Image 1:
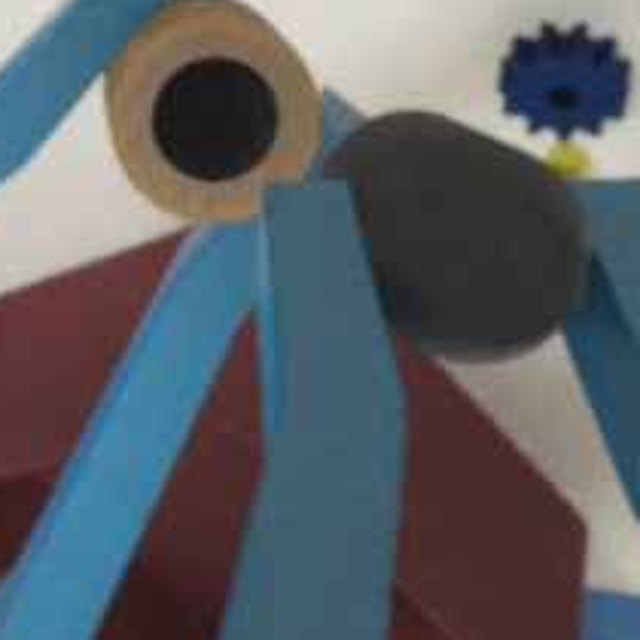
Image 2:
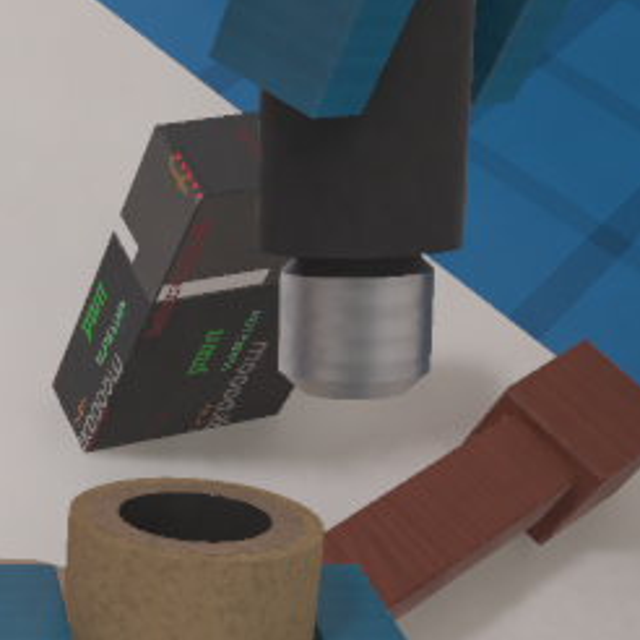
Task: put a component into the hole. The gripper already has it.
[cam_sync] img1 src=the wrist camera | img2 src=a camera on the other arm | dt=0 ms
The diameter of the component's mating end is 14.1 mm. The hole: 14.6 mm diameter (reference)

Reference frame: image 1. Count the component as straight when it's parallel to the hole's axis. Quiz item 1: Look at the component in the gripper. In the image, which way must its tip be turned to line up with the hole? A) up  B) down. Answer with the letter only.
A

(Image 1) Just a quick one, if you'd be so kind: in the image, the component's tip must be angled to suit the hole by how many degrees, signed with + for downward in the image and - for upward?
-5°

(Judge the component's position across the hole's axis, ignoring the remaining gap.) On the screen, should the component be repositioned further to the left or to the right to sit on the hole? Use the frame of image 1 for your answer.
It should be repositioned further to the left.

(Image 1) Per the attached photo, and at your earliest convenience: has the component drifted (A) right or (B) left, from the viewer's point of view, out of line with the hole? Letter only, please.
A

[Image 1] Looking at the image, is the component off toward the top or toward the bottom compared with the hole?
It's off toward the bottom of the image.

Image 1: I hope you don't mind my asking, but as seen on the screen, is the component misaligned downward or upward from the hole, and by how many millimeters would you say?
Downward, 5 mm

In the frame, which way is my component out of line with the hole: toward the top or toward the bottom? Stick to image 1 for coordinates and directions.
bottom
